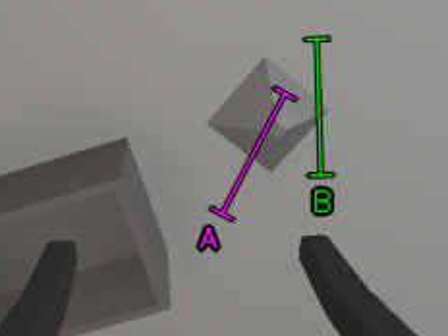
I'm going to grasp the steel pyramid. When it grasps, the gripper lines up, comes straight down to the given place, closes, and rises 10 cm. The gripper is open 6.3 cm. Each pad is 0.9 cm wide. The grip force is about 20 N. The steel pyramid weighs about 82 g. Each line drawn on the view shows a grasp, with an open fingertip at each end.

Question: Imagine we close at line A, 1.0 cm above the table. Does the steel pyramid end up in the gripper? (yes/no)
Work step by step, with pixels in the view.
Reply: Open fingertips: (222, 213) and (284, 93)
Way in: clear.
The fingers overlap it by 0.7 cm from their tips.
They meet a corner or a slope.
That's too steep for friction to hold.
Answer: no
